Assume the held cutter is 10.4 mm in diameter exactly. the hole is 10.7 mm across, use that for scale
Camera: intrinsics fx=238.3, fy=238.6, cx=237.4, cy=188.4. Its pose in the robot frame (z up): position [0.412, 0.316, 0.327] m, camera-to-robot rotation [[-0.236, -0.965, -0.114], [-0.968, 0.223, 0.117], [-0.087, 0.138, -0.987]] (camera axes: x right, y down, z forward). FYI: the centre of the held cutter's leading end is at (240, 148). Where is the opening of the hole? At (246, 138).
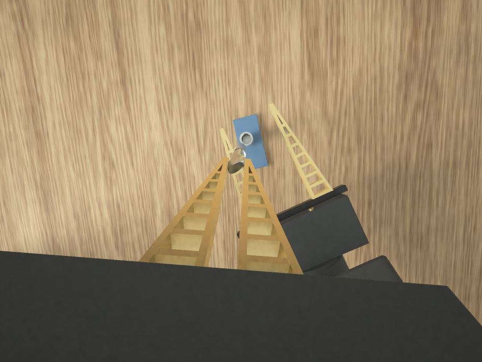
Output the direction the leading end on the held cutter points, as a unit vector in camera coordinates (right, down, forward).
[0.05, -0.30, 0.95]
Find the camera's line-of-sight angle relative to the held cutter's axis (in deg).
8°
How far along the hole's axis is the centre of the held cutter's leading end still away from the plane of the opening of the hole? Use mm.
Can't tell exactly from nearly end-on: roughly 36 to 65 mm. A look from the side would settle it.
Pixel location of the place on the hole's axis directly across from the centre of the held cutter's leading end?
(242, 134)
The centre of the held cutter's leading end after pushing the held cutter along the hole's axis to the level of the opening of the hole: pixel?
(244, 149)
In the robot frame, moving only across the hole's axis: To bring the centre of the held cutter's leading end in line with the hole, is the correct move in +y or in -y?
-y
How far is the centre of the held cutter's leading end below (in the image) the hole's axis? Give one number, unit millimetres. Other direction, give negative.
+12.7
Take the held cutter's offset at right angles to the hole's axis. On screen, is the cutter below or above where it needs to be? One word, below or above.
below
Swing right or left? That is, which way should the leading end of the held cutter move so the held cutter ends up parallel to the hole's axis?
right
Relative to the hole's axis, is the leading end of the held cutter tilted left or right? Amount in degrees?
left, 2°
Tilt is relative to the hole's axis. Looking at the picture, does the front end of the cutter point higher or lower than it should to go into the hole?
higher
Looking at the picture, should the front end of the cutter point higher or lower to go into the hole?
lower
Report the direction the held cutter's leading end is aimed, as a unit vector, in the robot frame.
[0.17, 0.00, -0.99]
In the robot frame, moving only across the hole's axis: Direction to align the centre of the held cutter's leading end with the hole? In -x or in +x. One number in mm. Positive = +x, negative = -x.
+11.8
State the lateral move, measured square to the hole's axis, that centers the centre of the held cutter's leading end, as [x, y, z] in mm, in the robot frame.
[11.8, -5.1, 0.0]
